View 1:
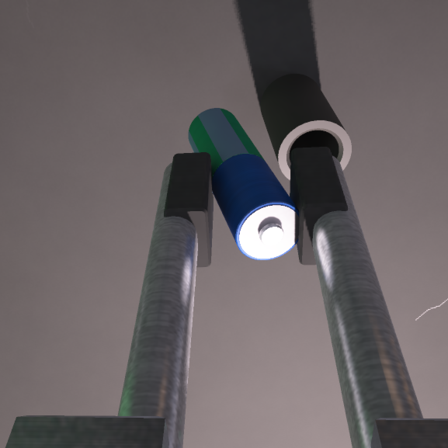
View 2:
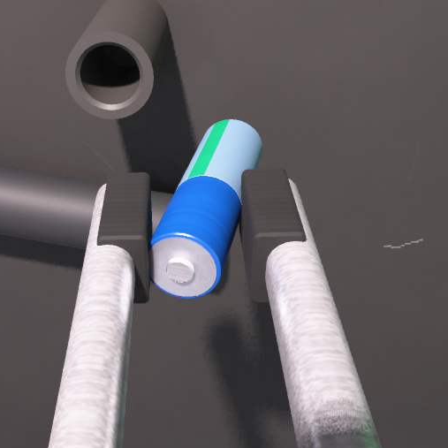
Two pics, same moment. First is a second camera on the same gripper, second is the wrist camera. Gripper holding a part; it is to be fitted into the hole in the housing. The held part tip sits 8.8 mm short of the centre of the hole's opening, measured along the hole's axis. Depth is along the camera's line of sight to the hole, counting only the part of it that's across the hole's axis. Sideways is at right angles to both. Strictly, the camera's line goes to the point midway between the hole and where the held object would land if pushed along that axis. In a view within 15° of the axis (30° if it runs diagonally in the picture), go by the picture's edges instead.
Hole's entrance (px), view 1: [314, 154]
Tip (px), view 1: [213, 132]
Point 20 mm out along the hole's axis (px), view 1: [330, 188]
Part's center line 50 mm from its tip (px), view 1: [270, 232]
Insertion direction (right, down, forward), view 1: [-0.01, -0.57, 0.82]
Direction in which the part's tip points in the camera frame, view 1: [-0.18, -0.55, 0.82]
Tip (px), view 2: [232, 147]
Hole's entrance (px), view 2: [109, 77]
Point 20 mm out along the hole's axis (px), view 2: [93, 108]
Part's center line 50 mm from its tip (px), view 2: [180, 267]
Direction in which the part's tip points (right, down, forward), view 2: [0.32, -0.57, 0.76]
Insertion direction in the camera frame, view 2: [0.17, -0.58, 0.80]
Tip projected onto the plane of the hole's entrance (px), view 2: [232, 131]
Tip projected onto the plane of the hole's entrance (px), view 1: [211, 119]

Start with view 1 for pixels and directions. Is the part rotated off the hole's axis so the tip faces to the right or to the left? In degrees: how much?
Left, 9°

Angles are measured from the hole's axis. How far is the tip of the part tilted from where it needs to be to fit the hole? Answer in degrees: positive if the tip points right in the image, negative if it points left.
-9°

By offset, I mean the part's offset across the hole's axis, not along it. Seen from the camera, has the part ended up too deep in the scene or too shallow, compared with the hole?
Too shallow

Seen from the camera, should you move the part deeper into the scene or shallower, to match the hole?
Deeper
